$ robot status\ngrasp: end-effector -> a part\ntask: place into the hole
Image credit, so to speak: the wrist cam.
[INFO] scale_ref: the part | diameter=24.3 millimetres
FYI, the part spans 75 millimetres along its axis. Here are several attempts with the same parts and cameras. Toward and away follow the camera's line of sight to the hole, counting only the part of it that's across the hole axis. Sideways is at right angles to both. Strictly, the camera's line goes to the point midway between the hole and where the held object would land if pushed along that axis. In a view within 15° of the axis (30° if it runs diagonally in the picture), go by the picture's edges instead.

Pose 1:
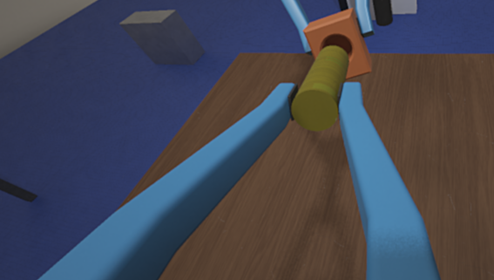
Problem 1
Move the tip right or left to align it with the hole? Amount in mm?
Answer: 0.0 mm
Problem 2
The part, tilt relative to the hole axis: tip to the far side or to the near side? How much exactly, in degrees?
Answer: 0 deg
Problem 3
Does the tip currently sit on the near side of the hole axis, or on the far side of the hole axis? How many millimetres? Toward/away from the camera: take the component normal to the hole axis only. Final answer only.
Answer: 0.0 mm
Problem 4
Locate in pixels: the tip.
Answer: [333, 60]
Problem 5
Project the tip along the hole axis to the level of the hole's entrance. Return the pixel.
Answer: [337, 50]

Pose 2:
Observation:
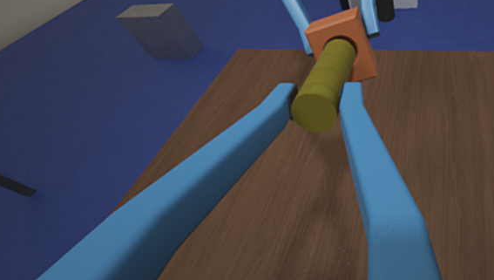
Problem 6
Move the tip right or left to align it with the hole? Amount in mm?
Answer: 0.8 mm right
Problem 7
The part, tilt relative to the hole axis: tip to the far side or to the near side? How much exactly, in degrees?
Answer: 5 deg to the near side
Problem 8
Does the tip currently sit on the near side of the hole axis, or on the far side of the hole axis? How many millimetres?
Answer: 2.3 mm to the near side
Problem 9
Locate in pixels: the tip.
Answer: [339, 54]
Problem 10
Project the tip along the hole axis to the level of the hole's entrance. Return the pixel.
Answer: [340, 50]

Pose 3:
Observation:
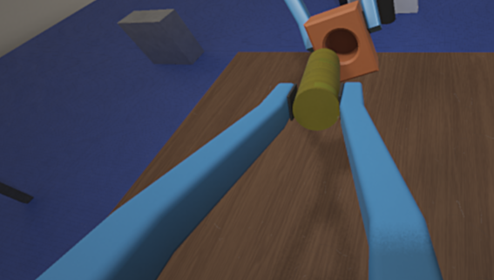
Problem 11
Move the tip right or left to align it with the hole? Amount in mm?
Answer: 7.4 mm right
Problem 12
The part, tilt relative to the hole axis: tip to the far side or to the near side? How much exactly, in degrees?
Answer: 4 deg to the far side
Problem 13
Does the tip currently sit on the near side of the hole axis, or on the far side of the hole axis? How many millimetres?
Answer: 15.8 mm to the far side
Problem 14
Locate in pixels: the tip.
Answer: [324, 63]
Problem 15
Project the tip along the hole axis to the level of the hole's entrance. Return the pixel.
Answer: [325, 61]

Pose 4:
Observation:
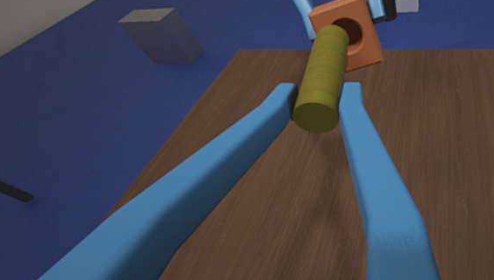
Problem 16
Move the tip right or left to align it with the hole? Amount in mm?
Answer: 8.4 mm right
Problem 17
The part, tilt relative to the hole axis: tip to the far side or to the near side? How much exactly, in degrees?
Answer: 16 deg to the near side
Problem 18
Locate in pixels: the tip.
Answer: [332, 39]
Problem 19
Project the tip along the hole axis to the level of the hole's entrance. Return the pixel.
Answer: [333, 36]

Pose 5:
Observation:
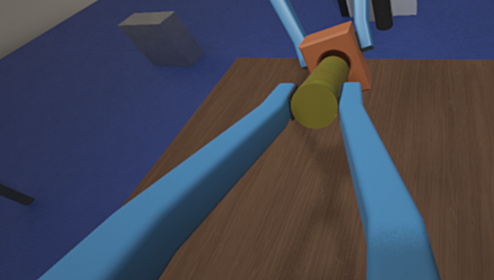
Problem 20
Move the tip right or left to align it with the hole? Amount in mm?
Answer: 0.4 mm left
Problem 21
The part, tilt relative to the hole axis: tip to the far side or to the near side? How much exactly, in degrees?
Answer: 8 deg to the far side
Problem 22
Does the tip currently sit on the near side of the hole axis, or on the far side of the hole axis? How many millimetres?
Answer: 0.2 mm to the far side
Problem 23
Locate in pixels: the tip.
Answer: [333, 71]
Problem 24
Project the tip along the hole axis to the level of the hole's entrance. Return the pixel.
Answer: [335, 67]

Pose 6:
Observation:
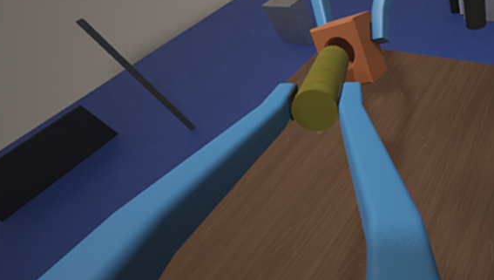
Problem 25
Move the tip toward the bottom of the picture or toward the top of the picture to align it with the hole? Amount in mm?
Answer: 1.7 mm up
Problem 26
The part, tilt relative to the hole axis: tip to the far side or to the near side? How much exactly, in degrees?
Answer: 20 deg to the far side
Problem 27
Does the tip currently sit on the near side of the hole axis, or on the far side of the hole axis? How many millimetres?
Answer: 1.6 mm to the near side
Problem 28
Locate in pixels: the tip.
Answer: [333, 60]
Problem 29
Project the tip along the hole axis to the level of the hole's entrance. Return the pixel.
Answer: [341, 55]

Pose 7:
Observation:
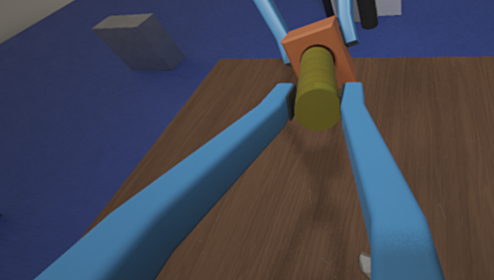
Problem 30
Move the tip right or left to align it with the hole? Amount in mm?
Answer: 1.3 mm right
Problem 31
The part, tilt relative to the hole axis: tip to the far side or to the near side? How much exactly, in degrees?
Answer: 3 deg to the far side
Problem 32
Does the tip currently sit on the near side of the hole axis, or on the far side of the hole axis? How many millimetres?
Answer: 1.6 mm to the near side
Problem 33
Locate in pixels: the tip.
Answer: [317, 62]
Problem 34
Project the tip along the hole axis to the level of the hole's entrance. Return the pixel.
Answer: [317, 60]

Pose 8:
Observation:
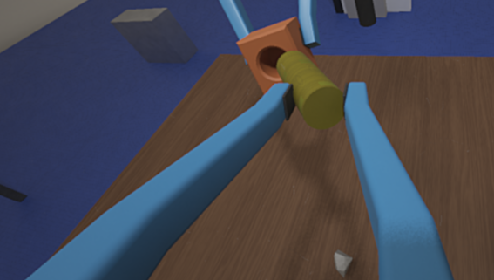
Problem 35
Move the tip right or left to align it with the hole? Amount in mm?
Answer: 17.4 mm left
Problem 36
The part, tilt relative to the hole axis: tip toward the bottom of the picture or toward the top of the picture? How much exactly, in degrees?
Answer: 3 deg down
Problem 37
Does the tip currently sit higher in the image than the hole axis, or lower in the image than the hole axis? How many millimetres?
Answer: 2.0 mm higher
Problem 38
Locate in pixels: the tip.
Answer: [293, 66]
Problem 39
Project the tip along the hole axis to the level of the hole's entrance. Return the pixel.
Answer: [296, 61]
